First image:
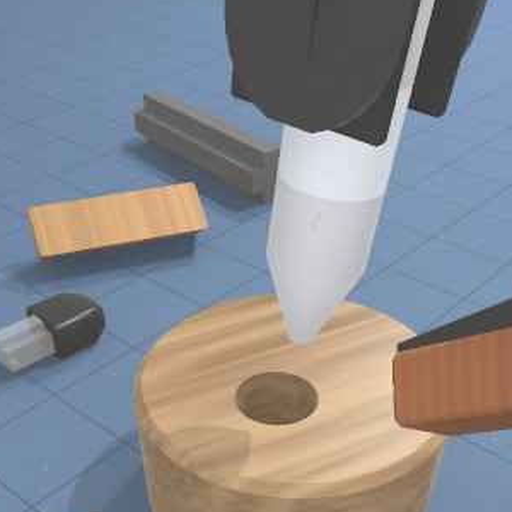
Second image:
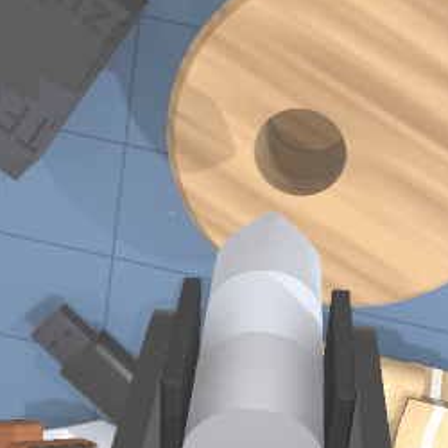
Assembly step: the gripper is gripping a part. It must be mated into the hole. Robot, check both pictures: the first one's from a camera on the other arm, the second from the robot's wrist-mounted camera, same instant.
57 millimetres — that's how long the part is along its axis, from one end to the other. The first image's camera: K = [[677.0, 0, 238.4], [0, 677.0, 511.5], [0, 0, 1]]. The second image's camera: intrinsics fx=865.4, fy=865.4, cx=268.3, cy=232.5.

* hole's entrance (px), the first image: (276, 397)
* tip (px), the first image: (300, 337)
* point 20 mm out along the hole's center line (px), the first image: (280, 313)
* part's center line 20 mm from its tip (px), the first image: (321, 231)
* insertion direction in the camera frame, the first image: [0.01, 0.66, 0.75]
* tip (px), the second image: (272, 221)
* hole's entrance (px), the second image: (299, 153)
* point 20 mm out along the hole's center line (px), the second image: (288, 194)
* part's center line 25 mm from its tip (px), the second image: (265, 305)
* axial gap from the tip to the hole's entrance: 18.5 mm
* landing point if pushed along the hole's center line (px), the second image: (283, 181)
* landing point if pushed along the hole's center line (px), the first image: (294, 415)
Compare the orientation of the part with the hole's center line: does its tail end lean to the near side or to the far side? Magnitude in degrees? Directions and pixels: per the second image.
3.5° to the far side
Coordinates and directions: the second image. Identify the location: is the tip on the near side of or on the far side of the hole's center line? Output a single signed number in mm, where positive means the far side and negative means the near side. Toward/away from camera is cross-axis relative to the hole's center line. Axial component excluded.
6.5
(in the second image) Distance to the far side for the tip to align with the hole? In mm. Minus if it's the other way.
-6.5
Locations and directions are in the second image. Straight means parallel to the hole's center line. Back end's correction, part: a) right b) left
b
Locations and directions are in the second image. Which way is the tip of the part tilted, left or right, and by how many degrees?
Left, 5.7 degrees
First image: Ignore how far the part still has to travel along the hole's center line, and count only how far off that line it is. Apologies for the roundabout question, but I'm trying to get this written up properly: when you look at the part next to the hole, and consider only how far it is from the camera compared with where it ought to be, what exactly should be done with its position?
Move it farther from the camera
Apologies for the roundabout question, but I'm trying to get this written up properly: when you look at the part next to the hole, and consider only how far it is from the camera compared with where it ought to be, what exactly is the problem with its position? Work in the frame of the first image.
It's too close to the camera
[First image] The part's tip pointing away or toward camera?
toward
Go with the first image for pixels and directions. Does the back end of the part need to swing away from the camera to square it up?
No
